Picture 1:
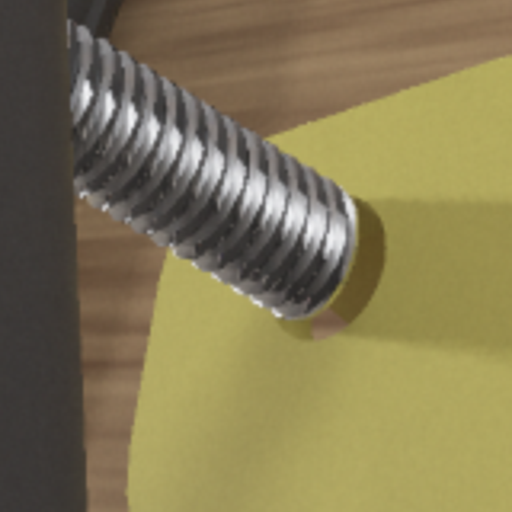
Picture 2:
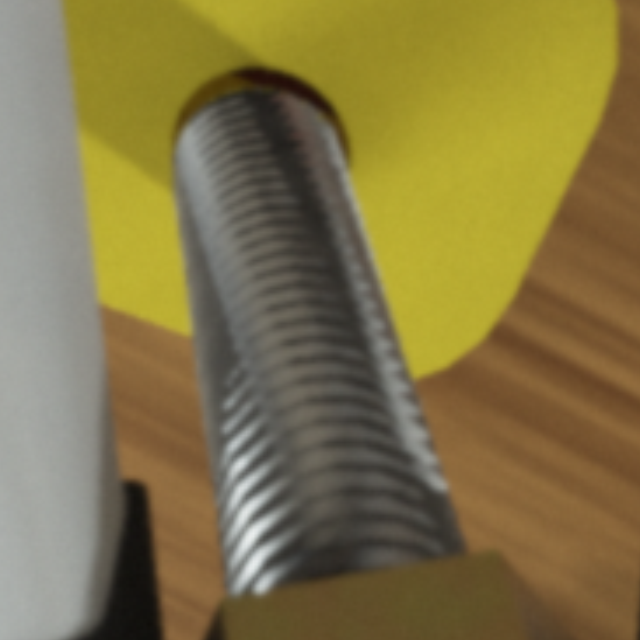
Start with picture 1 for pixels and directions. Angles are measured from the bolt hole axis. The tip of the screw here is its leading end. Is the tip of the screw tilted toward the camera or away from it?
toward

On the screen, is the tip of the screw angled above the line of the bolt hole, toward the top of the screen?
Yes

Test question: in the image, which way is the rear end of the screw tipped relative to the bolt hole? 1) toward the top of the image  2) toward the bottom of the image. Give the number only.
2
